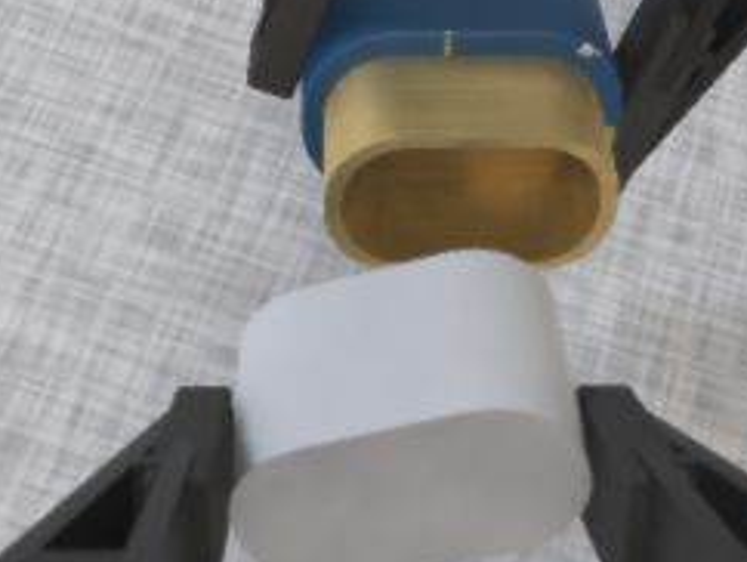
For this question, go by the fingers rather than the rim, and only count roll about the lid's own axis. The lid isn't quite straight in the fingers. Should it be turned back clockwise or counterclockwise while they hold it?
It should be turned back clockwise, 17 degrees.
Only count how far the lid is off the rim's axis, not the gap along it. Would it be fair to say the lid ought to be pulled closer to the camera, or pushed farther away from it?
pulled
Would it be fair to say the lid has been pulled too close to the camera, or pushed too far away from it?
pushed
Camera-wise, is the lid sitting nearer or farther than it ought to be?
farther
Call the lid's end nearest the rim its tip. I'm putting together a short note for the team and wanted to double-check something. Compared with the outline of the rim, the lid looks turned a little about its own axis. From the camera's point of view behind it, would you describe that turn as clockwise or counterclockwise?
Counterclockwise
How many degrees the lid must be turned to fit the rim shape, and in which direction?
17° clockwise
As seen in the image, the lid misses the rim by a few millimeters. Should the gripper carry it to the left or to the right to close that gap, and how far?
To the right, 11.2 mm
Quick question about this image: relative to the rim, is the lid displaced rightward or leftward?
It's displaced leftward.
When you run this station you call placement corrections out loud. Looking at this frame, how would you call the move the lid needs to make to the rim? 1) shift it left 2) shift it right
2
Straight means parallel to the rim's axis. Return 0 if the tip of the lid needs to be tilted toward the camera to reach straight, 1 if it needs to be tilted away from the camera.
0
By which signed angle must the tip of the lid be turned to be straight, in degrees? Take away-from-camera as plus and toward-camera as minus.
-2°
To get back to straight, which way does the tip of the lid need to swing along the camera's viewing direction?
Toward the camera
